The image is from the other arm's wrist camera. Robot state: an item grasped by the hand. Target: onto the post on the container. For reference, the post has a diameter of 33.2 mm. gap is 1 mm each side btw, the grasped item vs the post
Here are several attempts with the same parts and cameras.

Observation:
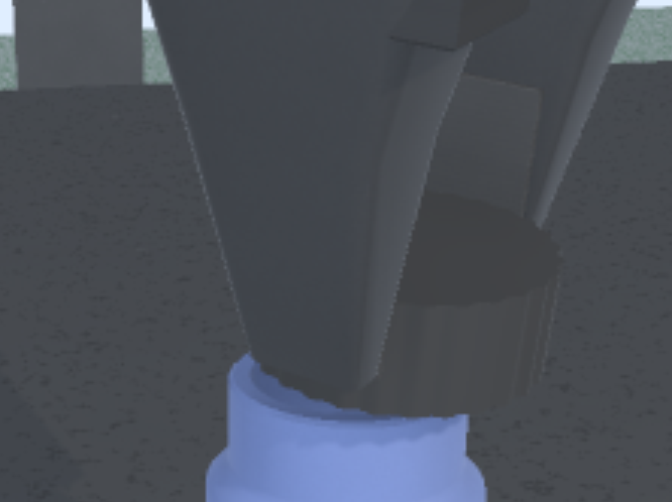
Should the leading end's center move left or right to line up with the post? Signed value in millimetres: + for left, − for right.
6

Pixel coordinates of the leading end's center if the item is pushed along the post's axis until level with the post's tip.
x=391, y=387

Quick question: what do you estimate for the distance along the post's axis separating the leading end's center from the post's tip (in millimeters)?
6

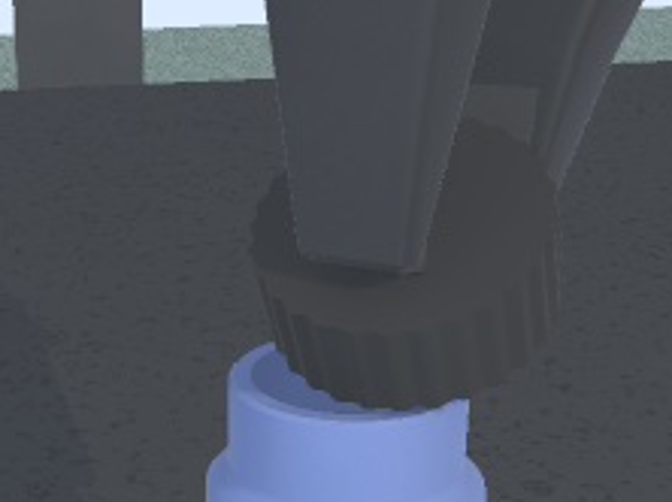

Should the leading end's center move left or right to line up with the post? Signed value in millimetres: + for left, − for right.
8

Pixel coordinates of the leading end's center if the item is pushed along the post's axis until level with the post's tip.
x=409, y=368

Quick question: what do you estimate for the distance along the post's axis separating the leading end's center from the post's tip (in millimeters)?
10

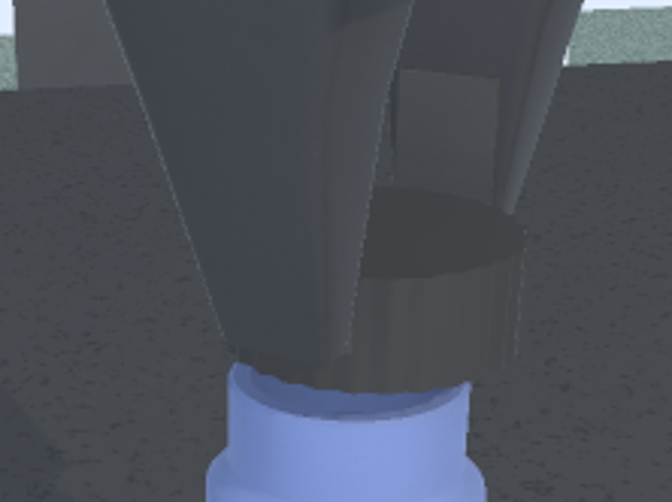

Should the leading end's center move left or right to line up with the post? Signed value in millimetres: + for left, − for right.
3

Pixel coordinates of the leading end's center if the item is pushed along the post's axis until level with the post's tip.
x=367, y=377

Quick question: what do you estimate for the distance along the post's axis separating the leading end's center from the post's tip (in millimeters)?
6
